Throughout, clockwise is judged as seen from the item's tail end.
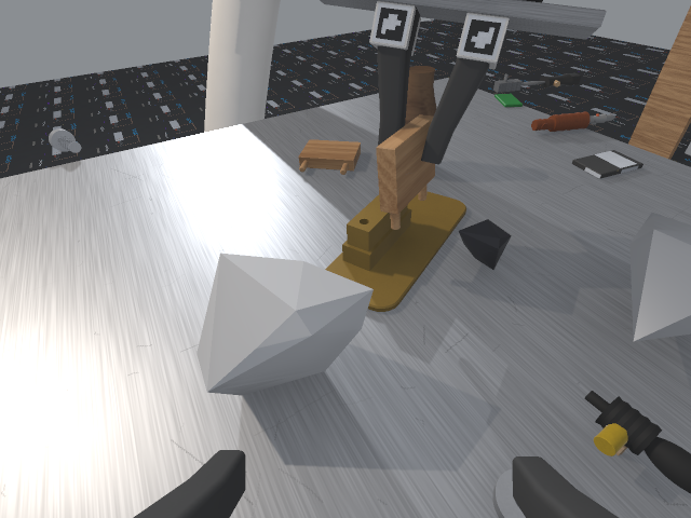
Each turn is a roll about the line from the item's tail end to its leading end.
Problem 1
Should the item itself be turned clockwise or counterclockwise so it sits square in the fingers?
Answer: Counterclockwise
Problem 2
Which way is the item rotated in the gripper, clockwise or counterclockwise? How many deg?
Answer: Clockwise, 12 degrees
